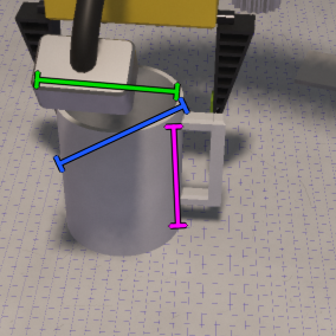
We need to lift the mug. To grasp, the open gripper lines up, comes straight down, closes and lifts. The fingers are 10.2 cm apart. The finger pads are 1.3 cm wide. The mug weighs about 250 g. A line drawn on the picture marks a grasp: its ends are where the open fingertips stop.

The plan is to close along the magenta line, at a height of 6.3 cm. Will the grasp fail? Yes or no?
Yes
